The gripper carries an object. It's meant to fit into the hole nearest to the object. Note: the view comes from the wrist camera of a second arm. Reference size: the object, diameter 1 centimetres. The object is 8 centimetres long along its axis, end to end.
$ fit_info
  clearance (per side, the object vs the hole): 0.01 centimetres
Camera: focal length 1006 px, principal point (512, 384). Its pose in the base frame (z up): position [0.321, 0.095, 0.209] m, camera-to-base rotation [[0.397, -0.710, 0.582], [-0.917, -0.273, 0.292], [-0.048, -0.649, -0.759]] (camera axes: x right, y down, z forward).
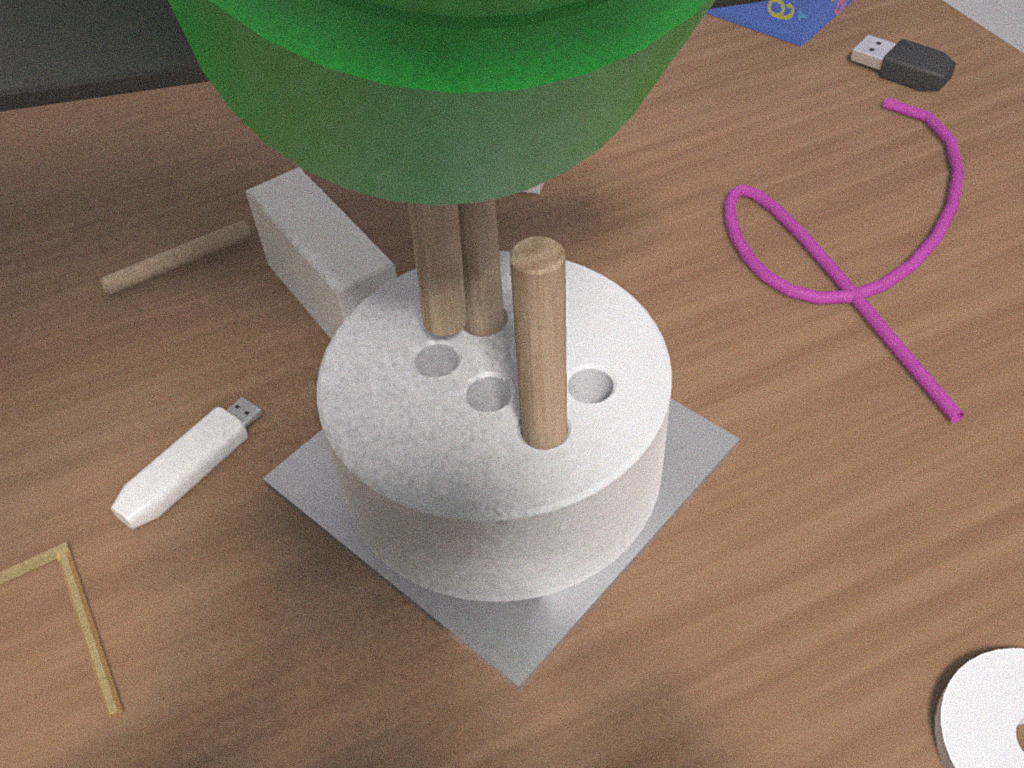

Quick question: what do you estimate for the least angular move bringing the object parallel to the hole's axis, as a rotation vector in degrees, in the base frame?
[-1, -1, 0]

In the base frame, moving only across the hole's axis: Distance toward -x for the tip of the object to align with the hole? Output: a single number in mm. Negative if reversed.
5.4

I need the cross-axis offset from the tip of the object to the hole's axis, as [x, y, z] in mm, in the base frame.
[-5.4, 0.4, 0.0]

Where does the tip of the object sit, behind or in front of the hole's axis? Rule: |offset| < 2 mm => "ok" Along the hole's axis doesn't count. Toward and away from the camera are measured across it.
behind

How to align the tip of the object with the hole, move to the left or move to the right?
left

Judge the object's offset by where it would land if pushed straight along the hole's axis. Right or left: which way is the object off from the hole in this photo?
It's off to the right.

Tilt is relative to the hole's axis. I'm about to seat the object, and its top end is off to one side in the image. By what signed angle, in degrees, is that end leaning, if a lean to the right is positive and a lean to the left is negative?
2°

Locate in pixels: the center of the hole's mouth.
(436, 358)

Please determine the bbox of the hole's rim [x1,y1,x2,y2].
[414, 341, 458, 375]

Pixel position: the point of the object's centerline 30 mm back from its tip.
(434, 218)

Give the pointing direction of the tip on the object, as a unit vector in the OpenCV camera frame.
[0.02, 0.65, 0.76]

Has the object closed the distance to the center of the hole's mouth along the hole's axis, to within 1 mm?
no

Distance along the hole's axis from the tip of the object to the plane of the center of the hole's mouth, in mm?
7.0 mm

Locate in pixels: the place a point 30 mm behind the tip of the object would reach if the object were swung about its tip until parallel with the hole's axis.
(430, 219)

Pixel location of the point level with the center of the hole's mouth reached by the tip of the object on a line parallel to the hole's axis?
(448, 342)

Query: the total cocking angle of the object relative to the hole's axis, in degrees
2 degrees
